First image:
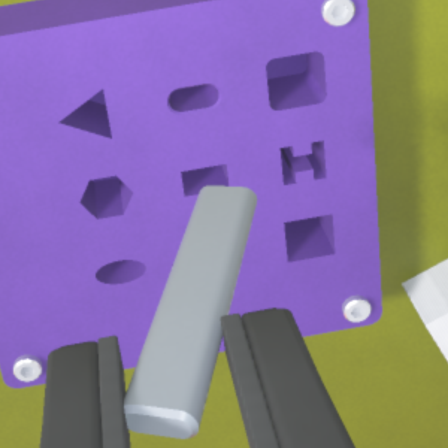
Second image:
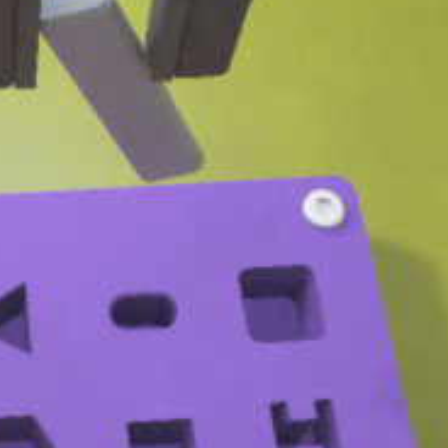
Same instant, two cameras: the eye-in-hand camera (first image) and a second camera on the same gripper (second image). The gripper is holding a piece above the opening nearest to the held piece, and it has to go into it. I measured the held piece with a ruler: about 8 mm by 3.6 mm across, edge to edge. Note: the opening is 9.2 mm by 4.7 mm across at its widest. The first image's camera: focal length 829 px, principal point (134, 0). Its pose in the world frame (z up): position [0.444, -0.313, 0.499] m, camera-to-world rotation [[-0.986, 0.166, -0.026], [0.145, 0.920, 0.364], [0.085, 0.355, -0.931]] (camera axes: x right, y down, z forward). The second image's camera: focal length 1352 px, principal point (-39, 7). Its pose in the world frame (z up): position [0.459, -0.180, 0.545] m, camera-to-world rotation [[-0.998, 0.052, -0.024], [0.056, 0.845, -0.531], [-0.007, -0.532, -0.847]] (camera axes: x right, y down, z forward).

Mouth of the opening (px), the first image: (194, 99)
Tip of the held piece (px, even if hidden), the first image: (228, 195)
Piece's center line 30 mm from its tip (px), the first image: (176, 362)
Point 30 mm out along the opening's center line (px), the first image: (225, 195)
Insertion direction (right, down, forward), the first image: [-0.08, -0.36, 0.93]
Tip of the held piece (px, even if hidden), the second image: (171, 165)
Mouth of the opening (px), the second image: (144, 311)
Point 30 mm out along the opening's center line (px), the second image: (172, 223)
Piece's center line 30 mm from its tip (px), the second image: (94, 42)
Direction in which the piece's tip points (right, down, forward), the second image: [0.37, 0.49, 0.79]
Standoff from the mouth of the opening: 36.3 mm
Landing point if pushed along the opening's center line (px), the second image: (138, 280)
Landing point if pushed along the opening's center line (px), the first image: (189, 77)
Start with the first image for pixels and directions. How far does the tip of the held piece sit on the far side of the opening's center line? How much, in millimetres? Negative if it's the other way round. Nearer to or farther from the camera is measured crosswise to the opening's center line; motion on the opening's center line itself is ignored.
-4.4
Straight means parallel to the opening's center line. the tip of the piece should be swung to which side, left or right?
left
